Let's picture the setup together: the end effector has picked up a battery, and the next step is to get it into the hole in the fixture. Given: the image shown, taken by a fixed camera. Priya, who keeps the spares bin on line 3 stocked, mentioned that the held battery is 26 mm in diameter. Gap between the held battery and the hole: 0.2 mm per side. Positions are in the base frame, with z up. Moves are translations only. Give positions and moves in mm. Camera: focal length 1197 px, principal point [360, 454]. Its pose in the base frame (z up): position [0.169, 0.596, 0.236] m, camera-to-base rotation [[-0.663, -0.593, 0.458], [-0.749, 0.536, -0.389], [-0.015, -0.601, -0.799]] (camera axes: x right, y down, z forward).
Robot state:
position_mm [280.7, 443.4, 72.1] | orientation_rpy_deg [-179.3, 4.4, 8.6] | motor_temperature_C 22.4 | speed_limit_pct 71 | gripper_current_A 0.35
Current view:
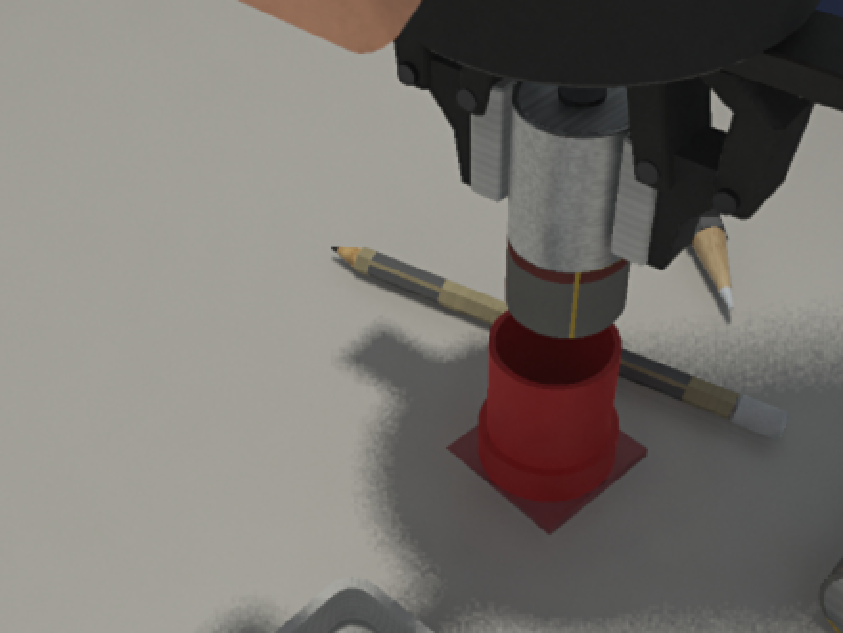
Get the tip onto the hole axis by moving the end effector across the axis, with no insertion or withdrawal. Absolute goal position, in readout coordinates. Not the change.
[280.1, 446.4, 72.1]
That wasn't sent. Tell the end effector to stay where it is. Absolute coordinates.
[280.7, 443.4, 72.1]
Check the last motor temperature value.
22.4 C
